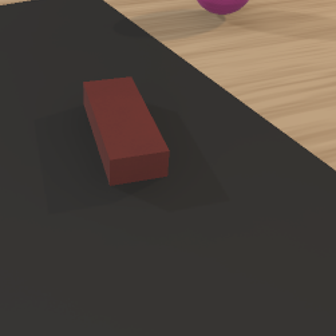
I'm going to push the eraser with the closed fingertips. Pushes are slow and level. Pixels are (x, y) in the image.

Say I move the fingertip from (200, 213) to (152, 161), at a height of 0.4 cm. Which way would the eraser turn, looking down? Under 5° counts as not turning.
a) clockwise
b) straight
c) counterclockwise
b
